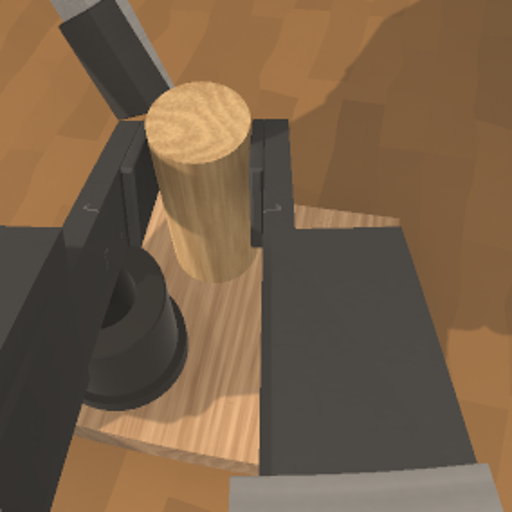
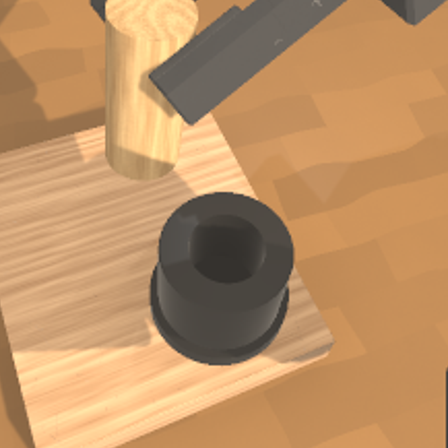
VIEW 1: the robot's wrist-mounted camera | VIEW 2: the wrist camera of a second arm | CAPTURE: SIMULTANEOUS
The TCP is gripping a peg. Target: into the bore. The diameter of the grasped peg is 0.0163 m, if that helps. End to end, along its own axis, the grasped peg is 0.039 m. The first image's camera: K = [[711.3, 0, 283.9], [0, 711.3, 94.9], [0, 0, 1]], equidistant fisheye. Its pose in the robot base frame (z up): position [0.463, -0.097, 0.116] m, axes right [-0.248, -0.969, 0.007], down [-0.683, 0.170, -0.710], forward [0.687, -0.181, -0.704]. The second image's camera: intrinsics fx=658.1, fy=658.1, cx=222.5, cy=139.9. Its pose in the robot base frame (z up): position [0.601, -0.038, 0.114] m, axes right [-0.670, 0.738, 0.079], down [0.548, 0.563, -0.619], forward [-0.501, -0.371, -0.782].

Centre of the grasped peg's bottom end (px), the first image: (216, 246)
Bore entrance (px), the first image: (95, 293)
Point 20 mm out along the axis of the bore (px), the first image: (74, 241)
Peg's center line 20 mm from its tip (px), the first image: (207, 190)
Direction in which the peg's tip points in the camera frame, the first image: [0.00, 0.66, 0.75]
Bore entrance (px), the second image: (226, 247)
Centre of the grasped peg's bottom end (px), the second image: (142, 151)
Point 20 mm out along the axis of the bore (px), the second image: (235, 197)
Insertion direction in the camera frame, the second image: [-0.08, 0.62, 0.78]
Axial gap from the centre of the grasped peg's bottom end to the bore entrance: 10 mm
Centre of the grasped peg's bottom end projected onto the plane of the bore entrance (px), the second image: (143, 176)
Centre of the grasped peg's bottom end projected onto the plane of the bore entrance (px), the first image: (219, 271)
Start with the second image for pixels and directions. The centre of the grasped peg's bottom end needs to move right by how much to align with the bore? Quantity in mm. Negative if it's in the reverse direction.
20
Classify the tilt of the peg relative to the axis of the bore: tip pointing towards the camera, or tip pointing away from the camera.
Towards
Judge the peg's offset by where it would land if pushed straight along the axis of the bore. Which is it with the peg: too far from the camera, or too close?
Too far from the camera, 18 mm.
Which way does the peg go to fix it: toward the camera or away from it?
Toward the camera, 18 mm.
